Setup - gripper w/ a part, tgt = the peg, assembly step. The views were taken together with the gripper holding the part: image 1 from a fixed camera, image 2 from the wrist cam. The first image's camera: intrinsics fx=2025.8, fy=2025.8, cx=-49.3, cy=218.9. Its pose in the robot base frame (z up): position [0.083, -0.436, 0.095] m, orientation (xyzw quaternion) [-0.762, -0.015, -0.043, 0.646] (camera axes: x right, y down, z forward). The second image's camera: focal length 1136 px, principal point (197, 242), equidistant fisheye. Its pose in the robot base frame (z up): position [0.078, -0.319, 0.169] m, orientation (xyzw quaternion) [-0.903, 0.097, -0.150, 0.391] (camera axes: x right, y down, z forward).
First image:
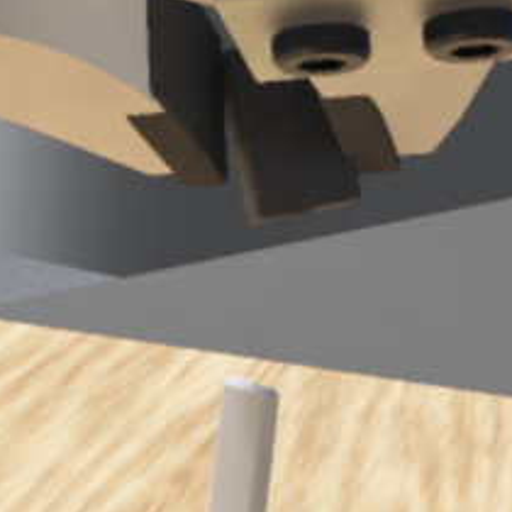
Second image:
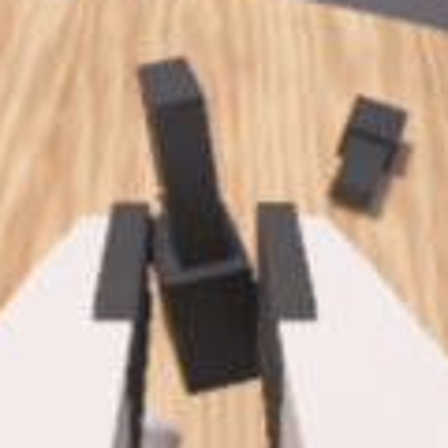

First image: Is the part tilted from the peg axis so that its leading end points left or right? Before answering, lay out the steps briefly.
Leading end at (304, 212)
10 mm back along its center line: (283, 117)
If it were straight, that would be at (315, 115)
The difference has a component of 31.0 px left
At about 9.87 px/mm, that's 31.0 / 9.87 = 3.1 mm
Its back end leans asin(3.1 / 10) = 18° that way, so its leading end points right
=> Right

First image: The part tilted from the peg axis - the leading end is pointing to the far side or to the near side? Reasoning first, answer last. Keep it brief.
If it were straight, the part would be seen about 82° from end-on
It's seen about 91° from end-on
Its back end leans 91 - 82 = 9° to the far side, so its leading end points to the near side
=> Near side

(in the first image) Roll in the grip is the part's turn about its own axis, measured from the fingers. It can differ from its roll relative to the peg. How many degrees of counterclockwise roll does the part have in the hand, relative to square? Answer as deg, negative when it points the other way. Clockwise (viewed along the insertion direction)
12

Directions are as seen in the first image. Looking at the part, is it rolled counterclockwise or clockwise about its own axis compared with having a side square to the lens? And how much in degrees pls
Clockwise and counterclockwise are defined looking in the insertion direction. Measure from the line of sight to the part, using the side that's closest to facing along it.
Counterclockwise, 6°

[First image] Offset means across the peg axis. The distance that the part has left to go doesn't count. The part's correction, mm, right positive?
-3.4 mm

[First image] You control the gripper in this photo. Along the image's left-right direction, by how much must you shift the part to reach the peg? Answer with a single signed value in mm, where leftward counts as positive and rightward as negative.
+3.4 mm

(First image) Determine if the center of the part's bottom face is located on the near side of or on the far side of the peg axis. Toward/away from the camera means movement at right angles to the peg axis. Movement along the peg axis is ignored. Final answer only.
Near side

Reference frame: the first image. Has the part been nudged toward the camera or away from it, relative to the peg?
Toward it

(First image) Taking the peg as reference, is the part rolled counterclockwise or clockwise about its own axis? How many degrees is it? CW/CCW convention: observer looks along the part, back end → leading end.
Clockwise, 42°

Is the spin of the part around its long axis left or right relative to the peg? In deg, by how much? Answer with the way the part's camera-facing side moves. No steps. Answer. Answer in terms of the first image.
Left, 42°
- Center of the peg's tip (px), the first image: (251, 382)
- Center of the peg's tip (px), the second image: (160, 424)
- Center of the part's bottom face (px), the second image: (214, 351)
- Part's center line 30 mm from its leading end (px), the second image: (180, 148)
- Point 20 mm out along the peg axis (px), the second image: (187, 327)
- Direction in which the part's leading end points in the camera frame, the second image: [0.14, 0.82, 0.56]
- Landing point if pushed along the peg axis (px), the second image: (186, 443)
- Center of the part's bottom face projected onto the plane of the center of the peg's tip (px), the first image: (283, 393)

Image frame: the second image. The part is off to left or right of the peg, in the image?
Right

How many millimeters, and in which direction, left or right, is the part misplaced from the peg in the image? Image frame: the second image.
4.2 mm, right

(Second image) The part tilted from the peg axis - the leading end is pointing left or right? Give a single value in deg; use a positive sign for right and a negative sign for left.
20

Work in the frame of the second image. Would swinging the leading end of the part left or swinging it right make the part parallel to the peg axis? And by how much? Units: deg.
Left, 20°
